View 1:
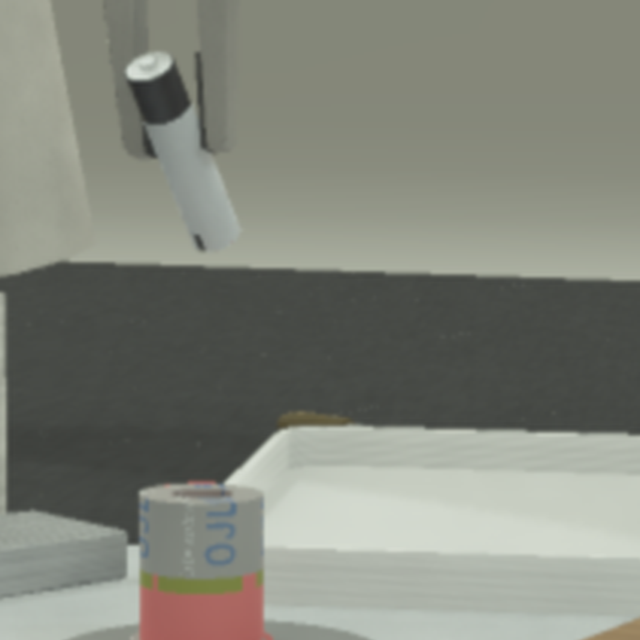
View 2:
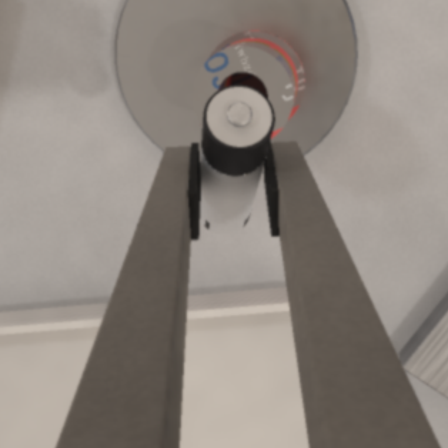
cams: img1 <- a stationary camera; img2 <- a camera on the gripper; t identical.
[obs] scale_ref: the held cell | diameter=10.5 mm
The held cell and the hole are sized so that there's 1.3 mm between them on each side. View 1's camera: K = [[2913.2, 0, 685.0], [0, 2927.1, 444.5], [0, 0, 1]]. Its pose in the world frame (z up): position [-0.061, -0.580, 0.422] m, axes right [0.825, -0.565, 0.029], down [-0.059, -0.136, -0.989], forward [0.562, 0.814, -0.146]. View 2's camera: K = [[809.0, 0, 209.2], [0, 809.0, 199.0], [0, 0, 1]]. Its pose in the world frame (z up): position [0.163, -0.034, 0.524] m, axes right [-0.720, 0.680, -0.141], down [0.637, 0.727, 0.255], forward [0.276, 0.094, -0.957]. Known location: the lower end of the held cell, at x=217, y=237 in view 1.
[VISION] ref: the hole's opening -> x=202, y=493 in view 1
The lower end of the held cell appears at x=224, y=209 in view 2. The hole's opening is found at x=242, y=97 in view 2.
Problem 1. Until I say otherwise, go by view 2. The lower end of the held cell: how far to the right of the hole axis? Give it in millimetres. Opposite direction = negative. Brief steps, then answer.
Leading end at x=224, y=209, hole at x=242, y=97
Gap along the axis ≈ 52.1 mm
Pushed straight in, it lands at x=249, y=155
Its miss has a component of 7.4 px to the right
Scale that way ≈ 3.9 px/mm
Offset = 7.4 / 3.9 = 1.9 mm
So: +1.9
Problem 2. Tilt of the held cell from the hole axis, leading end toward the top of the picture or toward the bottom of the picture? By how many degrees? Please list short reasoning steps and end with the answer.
Leading end at x=224, y=209
30 mm back along its center line: x=233, y=152
If it were straight, that would be at x=201, y=259
The difference has a component of 99.3 px toward the top of the picture
At about 5.99 px/mm, that's 99.3 / 5.99 = 16.6 mm
Its back end leans asin(16.6 / 30) = 34° that way, so its leading end points toward the bottom of the picture
So: Down, 34°
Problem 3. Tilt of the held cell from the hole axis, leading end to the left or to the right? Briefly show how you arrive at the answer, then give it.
Leading end at x=224, y=209
30 mm back along its center line: x=233, y=152
If it were straight, that would be at x=201, y=259
The difference has a component of 27.7 px to the right
At about 6.17 px/mm, that's 27.7 / 6.17 = 4.5 mm
Its back end leans asin(4.5 / 30) = 9° that way, so its leading end points to the left
So: Left
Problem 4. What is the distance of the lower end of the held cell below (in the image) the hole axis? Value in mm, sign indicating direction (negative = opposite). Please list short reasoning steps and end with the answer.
Leading end at x=224, y=209, hole at x=242, y=97
Gap along the axis ≈ 52.1 mm
Pushed straight in, it lands at x=249, y=155
Its miss has a component of 58.0 px toward the bottom of the picture
Scale that way ≈ 3.87 px/mm
Offset = 58.0 / 3.87 = 15.0 mm
So: +15.0
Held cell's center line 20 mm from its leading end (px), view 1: x=187, y=161
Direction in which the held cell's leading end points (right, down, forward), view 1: [0.21, 0.74, 0.64]
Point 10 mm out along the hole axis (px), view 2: x=238, y=103
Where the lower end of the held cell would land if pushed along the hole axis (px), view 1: x=215, y=482
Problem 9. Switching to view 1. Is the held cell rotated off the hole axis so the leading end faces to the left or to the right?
Right
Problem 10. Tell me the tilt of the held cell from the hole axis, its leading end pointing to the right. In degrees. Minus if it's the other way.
+18
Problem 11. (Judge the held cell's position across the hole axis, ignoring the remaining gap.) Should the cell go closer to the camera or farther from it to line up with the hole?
Closer
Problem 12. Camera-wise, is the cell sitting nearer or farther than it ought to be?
farther
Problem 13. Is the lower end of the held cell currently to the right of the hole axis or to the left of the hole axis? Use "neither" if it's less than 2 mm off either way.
Right
